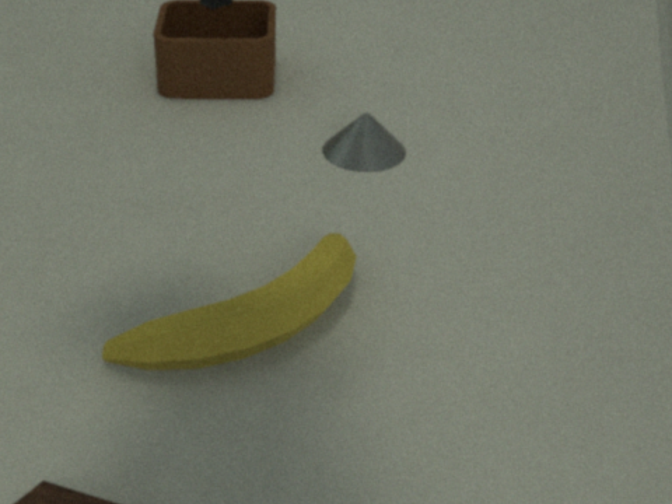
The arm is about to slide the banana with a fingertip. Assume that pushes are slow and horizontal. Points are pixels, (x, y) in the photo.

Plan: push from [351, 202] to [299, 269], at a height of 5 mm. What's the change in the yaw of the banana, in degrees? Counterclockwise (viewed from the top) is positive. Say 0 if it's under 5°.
0
